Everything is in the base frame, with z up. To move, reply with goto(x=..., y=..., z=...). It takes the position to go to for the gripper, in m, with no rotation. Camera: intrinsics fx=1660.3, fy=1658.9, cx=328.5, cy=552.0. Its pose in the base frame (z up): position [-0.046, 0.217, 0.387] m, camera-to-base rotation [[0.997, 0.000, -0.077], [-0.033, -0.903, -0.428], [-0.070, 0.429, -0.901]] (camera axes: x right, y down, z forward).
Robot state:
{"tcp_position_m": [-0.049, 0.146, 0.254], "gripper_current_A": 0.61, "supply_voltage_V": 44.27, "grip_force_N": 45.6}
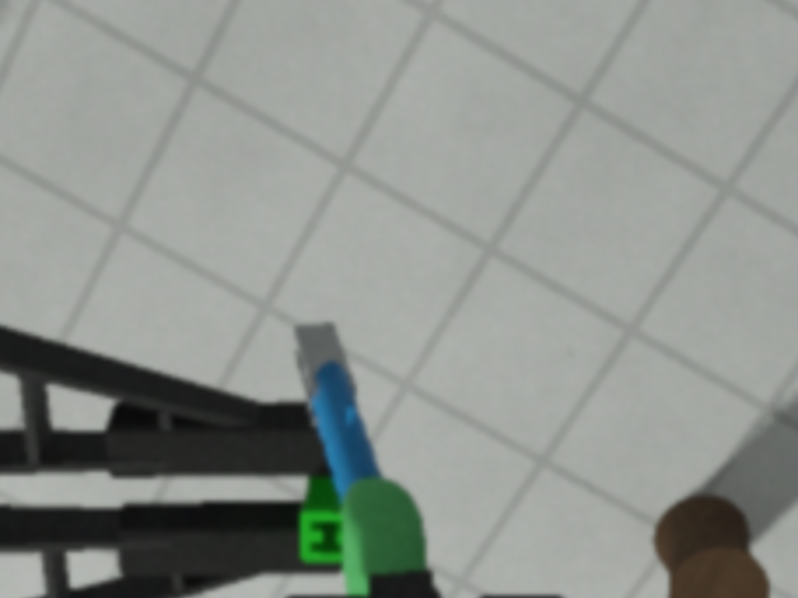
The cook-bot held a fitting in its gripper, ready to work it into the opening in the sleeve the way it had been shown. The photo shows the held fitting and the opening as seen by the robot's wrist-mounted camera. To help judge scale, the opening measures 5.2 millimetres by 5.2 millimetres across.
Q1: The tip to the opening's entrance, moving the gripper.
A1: goto(x=-0.049, y=0.115, z=0.245)
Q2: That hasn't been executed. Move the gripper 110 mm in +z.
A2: goto(x=-0.049, y=0.146, z=0.364)
